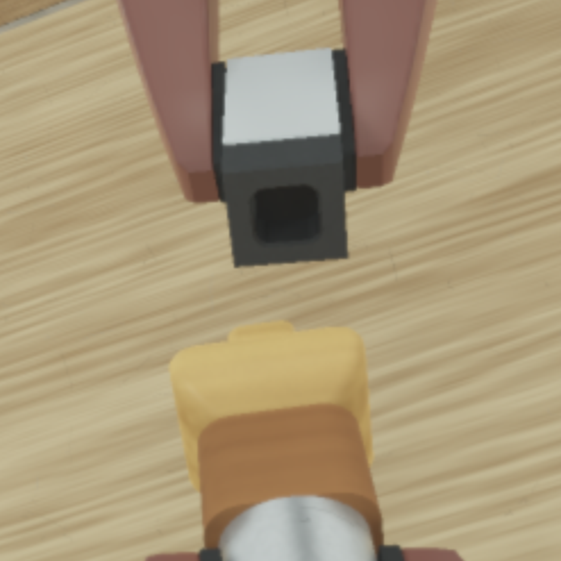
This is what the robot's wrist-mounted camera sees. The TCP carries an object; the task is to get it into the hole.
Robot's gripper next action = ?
Tilt the object's rear end 5° left and 3° farther from the camera, pivoting on its leading end. Move the object 0.003 m right and 0.005 m closer to the camera. Then push it straight in.
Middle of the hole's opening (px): (286, 216)
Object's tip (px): (263, 348)
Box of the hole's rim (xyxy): [251, 186, 320, 245]
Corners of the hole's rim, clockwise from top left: (251, 192), (316, 186), (320, 240), (257, 245)
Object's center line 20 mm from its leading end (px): (281, 463)
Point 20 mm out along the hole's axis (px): (289, 312)
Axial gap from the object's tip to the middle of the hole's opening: 0.020 m
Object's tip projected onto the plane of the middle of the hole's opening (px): (263, 251)
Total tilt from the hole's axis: 6°
